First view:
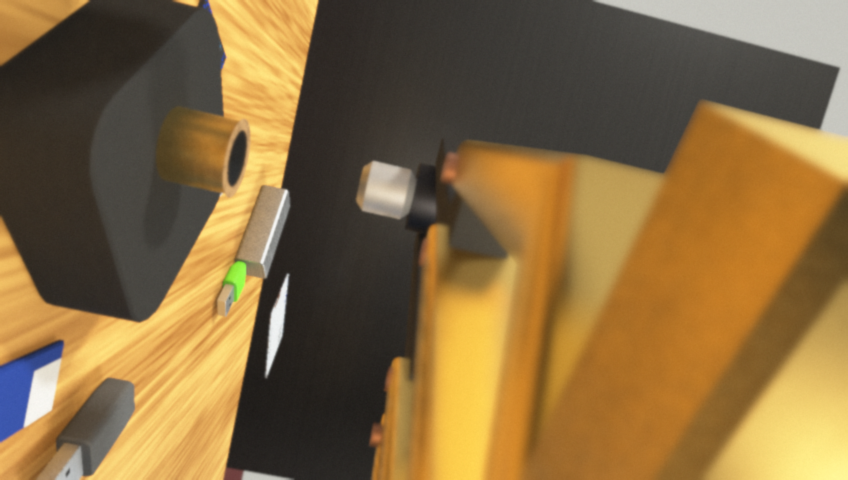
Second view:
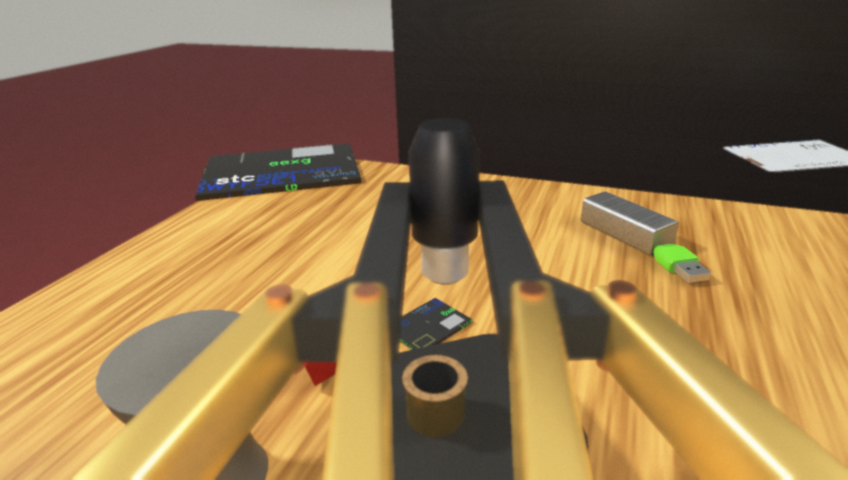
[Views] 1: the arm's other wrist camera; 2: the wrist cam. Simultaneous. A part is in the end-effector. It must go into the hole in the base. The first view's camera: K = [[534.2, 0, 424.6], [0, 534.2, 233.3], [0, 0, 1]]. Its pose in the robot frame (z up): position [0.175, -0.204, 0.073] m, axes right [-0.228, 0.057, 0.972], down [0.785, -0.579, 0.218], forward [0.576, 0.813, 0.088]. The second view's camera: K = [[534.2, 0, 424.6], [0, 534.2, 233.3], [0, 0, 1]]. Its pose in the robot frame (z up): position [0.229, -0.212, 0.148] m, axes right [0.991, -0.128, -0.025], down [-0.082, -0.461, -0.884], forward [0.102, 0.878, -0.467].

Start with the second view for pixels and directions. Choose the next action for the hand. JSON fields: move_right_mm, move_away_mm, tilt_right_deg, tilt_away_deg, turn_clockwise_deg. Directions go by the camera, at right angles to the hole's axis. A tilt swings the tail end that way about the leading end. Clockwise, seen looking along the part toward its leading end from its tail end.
{"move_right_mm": -3.4, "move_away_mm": -9.4, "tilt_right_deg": 0, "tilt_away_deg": 0, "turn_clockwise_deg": 0}
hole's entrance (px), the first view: (237, 158)
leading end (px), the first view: (360, 184)
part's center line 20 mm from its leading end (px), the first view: (434, 201)
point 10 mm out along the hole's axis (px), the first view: (279, 168)
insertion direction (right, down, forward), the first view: [-0.97, -0.22, -0.09]
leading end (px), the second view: (445, 276)
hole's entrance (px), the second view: (434, 377)
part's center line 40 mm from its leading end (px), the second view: (444, 140)
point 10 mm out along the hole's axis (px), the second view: (434, 350)
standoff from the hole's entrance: 29.1 mm
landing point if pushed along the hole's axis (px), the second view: (445, 355)
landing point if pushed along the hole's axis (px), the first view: (248, 158)
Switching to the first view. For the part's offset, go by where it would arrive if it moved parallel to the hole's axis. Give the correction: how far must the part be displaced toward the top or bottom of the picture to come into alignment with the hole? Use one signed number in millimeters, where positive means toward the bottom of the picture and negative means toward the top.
+0.6 mm
